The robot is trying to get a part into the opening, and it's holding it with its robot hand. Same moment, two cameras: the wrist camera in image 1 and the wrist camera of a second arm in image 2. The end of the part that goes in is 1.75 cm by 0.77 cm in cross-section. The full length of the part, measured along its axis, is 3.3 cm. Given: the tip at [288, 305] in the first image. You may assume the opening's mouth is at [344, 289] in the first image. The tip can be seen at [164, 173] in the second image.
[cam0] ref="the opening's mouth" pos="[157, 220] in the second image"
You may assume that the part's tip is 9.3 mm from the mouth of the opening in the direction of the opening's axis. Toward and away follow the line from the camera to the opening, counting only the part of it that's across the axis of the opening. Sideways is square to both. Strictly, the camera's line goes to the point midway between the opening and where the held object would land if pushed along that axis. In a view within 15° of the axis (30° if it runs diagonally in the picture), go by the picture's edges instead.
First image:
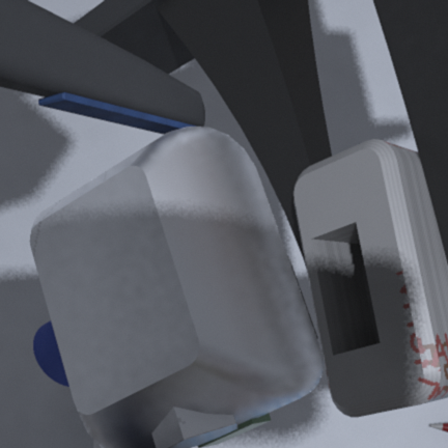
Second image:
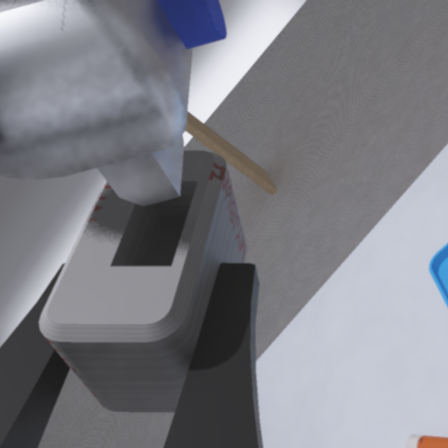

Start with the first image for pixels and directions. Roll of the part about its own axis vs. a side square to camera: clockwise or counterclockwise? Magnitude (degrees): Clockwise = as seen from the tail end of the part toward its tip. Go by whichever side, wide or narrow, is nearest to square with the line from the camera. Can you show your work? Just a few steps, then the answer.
Across its tip, its midline runs from [274, 265] to [302, 345]
Square to the camera, that would run from [292, 261] to [284, 348]
So it's rolled about 28° counterclockwise
=> 28° counterclockwise
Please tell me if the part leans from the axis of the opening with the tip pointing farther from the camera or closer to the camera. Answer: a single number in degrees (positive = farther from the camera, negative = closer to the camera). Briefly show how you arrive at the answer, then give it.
Tip at [288, 305]
30 mm back along its center line: [130, 291]
If it were straight, that would be at [94, 308]
The difference has a component of 30.6 px closer to the camera
At about 5.66 px/mm, that's 30.6 / 5.66 = 5.4 mm
Its tail end leans asin(5.4 / 30) = 10° that way, so its tip points farther from the camera
=> 10
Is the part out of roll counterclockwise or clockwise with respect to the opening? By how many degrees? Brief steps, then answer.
Across its tip, its midline runs from [274, 265] to [302, 345]
Matched to the opening, that would run from [281, 263] to [295, 347]
So it's rolled about 11° counterclockwise
=> 11° counterclockwise
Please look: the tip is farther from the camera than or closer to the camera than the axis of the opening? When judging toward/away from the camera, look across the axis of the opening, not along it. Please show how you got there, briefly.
The first image: tip at [288, 305], opening at [344, 289]
The second image: tip at [164, 173], opening at [157, 220]
Let g be the gap along the axis, d the offset away from the first image's camera, and s the offset downward in the first image
s ≈ 2.4 mm
In the first image it looks 8.2 mm out along the axis: 0.64 g + 0.77 d - 0.01 s = 8.2
In the second image it looks 6.5 mm out along the axis: 0.73 g - 0.47 d + 0.5 s = 6.5
Solving: g = 9.2 mm, d = 3.0 mm
=> farther
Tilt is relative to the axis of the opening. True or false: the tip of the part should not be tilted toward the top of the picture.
False
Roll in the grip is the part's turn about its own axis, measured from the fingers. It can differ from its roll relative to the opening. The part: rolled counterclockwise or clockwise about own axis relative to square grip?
counterclockwise
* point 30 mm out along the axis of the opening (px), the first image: [183, 287]
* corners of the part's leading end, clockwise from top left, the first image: [259, 273], [289, 257], [318, 337], [286, 352]
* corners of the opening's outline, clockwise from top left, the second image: [144, 181], [198, 181], [171, 266], [110, 266]
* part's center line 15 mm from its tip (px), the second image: [114, 94]
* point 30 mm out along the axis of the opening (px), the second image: [89, 61]
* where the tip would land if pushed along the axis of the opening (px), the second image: [180, 214]
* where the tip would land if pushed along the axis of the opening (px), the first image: [329, 304]
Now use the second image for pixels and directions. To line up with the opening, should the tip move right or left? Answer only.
left
